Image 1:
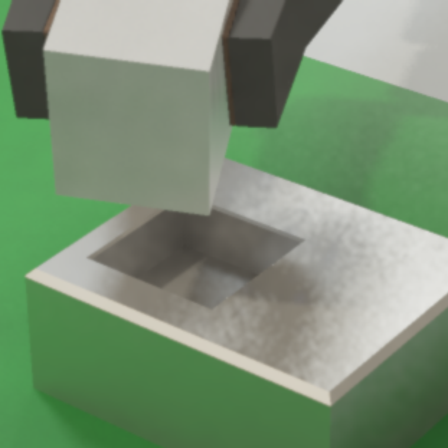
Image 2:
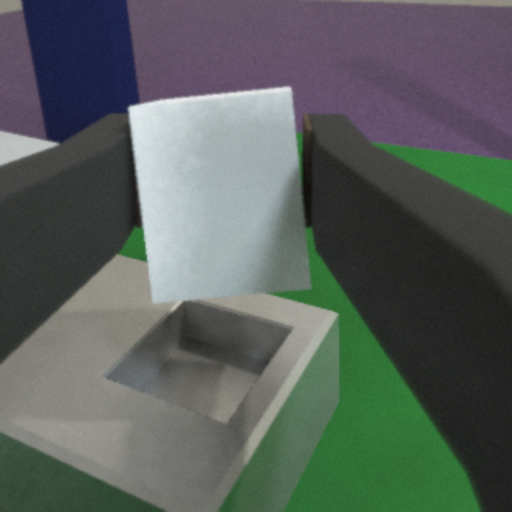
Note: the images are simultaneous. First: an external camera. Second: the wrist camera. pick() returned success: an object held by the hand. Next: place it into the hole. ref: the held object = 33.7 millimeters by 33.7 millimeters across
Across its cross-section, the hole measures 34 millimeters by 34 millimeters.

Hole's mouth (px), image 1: [196, 248]
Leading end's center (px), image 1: [148, 150]
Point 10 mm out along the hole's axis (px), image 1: [196, 210]
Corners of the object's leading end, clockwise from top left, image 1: [90, 88], [237, 108], [209, 215], [55, 194]
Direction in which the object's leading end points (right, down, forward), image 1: [0.00, 0.64, 0.77]
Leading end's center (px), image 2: [238, 270]
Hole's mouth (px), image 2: [202, 350]
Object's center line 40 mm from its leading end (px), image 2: [219, 103]
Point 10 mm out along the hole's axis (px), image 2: [198, 317]
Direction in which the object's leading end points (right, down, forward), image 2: [0.10, 0.99, 0.09]
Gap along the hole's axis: 24 mm
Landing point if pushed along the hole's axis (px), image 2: [244, 351]
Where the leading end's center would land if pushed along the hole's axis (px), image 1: [150, 242]
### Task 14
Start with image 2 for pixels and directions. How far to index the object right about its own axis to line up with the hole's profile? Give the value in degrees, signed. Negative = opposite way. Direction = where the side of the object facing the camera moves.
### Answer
-26
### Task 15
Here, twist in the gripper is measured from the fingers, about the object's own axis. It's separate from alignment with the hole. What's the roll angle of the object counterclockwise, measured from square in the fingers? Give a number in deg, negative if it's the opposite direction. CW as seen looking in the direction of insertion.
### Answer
-1
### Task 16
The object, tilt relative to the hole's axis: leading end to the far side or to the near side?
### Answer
Near side
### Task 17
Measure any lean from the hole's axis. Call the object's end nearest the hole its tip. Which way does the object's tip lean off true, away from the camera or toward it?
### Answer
Toward
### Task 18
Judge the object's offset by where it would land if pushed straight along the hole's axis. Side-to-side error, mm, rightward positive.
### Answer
10 mm
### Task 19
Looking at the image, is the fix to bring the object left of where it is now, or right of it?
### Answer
The fix is to bring it left.
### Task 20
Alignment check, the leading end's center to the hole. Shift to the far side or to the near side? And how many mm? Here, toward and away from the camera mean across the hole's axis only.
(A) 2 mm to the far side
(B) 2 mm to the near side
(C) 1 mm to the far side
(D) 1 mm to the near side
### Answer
A
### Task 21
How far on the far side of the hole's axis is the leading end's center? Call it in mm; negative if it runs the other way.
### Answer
-2
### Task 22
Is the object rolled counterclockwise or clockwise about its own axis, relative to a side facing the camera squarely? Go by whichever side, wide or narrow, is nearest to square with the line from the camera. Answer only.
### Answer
Clockwise
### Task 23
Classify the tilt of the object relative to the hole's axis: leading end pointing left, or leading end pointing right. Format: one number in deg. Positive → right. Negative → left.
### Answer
1
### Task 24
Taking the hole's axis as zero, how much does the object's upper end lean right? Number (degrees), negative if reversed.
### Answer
-1
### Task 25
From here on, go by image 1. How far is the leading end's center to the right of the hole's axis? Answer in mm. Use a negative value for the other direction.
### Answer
-10
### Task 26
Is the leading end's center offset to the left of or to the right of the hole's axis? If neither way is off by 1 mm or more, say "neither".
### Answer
Left
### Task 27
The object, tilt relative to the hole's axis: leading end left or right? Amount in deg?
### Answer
0 degrees
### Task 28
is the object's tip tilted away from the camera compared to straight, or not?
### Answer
yes
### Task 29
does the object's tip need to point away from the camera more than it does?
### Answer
no
